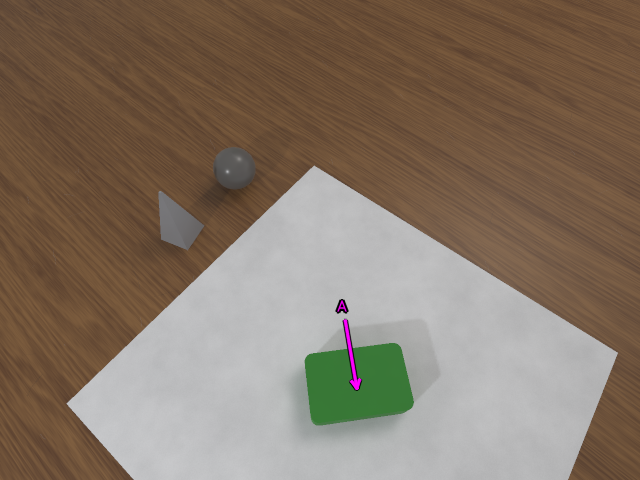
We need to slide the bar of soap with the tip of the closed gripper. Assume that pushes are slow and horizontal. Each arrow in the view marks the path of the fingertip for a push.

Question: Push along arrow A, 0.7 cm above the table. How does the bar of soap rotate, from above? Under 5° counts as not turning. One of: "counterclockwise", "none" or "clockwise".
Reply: none
